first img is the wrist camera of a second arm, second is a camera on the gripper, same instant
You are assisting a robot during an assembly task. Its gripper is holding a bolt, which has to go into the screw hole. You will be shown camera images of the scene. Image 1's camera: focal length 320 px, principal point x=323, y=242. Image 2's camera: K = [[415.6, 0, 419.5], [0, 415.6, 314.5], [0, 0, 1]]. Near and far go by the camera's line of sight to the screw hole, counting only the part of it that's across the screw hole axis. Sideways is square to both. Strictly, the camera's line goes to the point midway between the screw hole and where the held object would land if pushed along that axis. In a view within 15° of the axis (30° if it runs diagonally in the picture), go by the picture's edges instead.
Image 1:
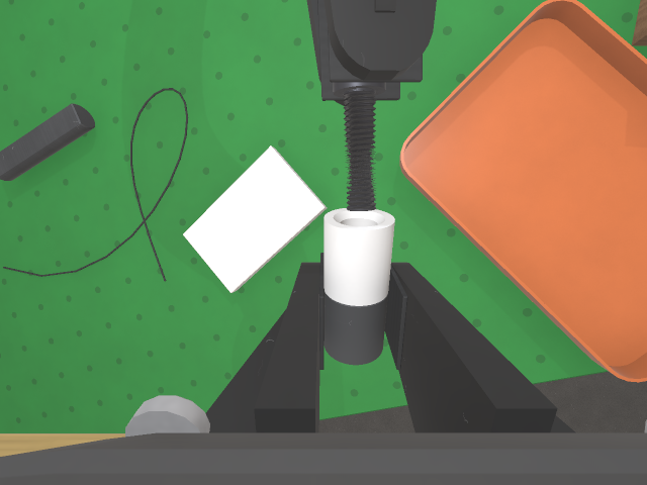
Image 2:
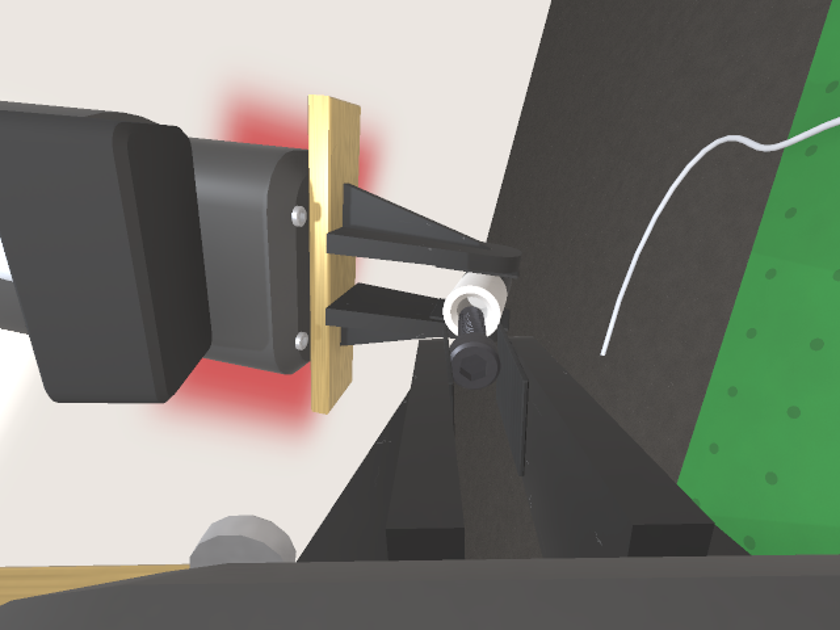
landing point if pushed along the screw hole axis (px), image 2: x=472, y=315
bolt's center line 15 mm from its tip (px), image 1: x=359, y=128
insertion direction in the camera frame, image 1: [0.00, 0.92, 0.39]

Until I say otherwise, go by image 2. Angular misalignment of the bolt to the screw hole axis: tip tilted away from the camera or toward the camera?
away
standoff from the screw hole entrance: 1.6 mm
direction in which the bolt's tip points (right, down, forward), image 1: [0.04, 0.98, 0.22]
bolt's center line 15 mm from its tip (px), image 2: x=472, y=342
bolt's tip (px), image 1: x=361, y=209
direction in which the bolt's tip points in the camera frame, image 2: [0.10, -0.33, 0.94]
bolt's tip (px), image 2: x=471, y=317

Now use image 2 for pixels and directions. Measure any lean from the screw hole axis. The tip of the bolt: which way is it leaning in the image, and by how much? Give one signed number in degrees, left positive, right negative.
9°

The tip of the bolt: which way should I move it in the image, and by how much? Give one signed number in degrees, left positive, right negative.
-9°
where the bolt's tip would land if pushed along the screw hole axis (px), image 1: x=360, y=217
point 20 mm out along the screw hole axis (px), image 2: x=453, y=348

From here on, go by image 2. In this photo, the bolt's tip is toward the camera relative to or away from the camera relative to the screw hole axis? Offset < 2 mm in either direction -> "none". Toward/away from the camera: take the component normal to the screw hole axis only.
none
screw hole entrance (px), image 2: x=471, y=313
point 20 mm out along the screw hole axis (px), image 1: x=364, y=106

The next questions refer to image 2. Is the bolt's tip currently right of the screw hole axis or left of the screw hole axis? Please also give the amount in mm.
0.4 mm right
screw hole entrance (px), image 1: x=359, y=217

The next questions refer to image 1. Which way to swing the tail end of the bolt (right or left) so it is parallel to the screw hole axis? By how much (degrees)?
4° right

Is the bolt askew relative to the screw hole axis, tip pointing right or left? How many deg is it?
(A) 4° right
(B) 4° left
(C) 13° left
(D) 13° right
A
